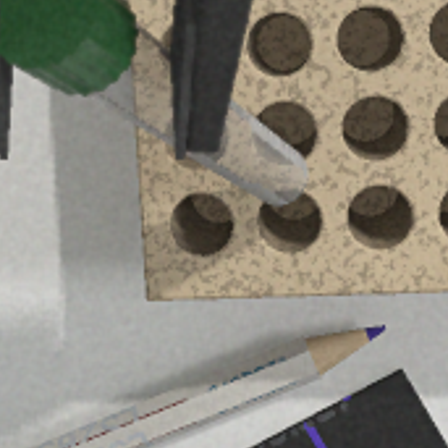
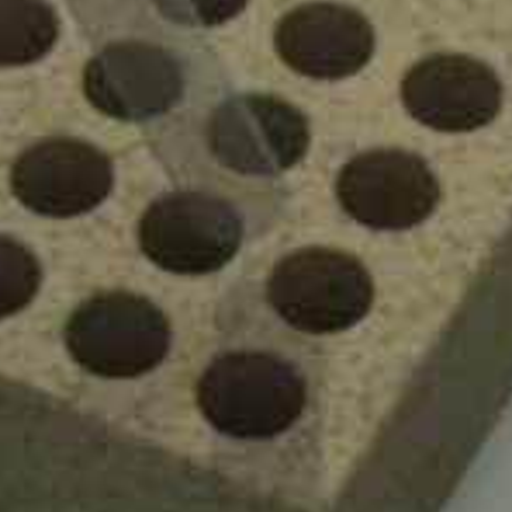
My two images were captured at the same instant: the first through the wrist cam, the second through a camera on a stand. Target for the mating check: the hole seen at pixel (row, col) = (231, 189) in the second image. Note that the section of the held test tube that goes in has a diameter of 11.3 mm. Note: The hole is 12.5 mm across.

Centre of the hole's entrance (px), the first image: (283, 133)
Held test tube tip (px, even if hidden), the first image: (279, 176)
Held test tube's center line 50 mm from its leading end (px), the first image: (193, 116)
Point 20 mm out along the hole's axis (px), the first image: (281, 142)
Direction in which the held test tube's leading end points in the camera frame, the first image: [0.40, 0.23, 0.89]
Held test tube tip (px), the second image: (244, 206)
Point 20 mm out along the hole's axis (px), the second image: (194, 116)
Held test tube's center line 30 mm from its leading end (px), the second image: (152, 45)
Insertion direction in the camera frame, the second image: [0.01, 0.54, 0.84]
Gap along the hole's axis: 9.6 mm
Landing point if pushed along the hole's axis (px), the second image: (240, 261)
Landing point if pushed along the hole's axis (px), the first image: (281, 171)
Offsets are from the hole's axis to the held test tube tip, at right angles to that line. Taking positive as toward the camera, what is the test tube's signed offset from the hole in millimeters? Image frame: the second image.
+4.0 mm
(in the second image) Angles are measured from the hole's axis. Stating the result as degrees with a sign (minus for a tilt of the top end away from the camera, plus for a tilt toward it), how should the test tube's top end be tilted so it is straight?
-4°
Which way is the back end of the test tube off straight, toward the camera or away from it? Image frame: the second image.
Toward the camera, by 4°.
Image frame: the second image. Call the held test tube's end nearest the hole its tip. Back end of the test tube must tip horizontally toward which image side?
Right
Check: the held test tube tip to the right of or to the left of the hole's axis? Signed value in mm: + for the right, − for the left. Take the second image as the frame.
6.1
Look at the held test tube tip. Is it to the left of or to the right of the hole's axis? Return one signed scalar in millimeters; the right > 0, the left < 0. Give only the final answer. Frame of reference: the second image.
6.1
